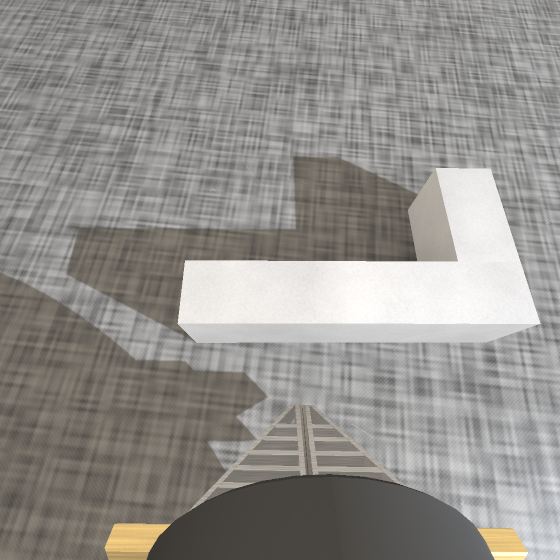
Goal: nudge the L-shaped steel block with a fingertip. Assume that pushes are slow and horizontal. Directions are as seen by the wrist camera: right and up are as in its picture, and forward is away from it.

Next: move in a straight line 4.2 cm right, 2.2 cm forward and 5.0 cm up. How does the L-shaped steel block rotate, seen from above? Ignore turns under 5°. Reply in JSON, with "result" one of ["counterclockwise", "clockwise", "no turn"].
{"result": "no turn"}
